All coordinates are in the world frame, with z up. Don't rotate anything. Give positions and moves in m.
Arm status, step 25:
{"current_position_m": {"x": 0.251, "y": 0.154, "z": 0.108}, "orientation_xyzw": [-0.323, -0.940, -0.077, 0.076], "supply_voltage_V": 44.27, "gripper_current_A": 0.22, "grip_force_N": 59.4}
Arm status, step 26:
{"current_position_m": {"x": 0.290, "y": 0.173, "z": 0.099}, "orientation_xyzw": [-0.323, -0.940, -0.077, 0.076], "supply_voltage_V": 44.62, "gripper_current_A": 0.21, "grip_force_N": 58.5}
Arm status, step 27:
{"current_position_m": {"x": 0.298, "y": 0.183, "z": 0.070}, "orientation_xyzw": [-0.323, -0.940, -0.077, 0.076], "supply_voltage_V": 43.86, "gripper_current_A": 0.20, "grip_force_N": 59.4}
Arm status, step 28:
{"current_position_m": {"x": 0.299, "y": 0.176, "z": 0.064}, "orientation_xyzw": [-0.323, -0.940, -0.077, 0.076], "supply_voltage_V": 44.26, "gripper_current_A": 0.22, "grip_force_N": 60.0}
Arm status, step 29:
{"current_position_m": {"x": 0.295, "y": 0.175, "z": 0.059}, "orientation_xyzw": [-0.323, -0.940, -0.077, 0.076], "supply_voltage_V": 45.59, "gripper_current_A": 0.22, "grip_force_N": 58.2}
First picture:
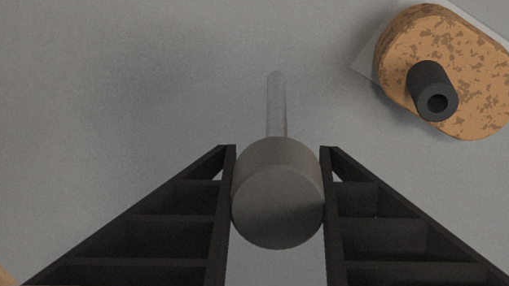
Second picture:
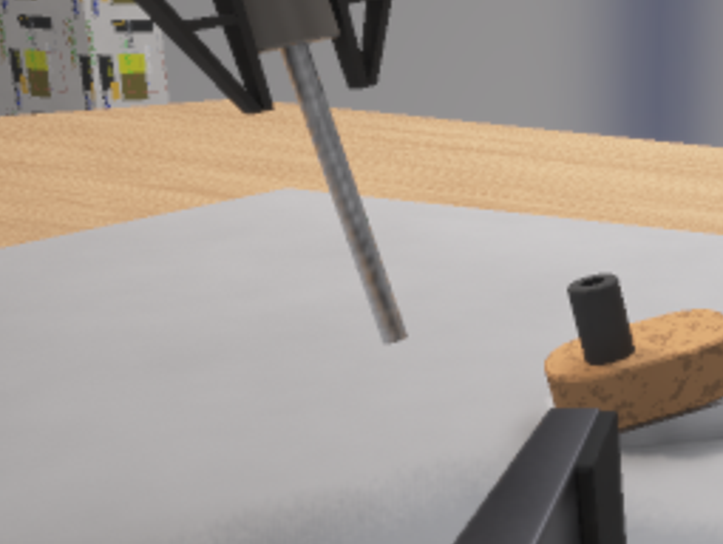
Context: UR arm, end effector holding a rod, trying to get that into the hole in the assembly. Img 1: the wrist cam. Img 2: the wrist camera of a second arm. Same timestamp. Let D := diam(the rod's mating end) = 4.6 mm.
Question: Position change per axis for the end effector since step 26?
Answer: {"x": 0.005, "y": 0.002, "z": -0.040}
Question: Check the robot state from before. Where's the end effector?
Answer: {"x": 0.295, "y": 0.175, "z": 0.059}
